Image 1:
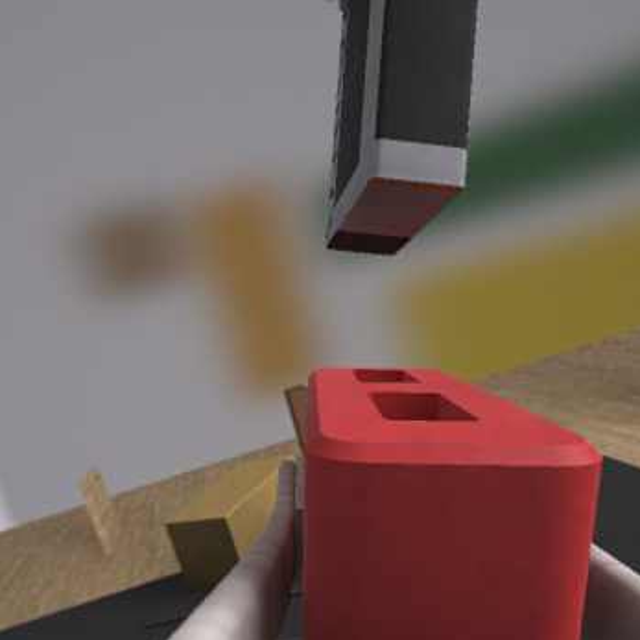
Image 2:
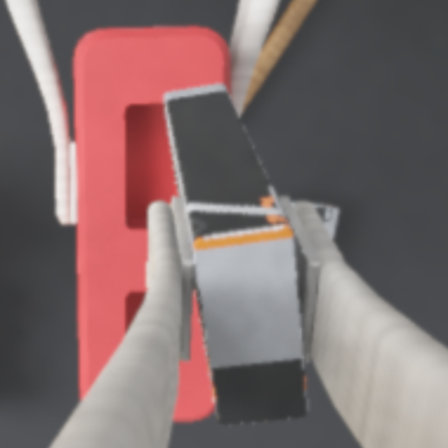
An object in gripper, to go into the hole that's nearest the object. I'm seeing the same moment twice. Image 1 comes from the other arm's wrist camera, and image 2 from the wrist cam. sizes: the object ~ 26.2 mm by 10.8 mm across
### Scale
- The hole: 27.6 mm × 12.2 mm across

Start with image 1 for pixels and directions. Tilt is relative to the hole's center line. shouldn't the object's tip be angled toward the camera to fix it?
no
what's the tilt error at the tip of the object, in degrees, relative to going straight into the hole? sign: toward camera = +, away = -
+12°
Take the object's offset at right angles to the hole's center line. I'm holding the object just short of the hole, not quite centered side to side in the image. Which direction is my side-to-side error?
Leftward.
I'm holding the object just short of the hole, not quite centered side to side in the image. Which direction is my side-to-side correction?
Rightward.
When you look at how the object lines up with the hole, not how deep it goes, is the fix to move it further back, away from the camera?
Yes
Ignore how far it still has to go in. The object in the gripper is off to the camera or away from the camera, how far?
To the camera, 7.3 mm.
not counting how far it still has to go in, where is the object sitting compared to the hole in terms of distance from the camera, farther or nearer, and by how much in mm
nearer, 7.3 mm
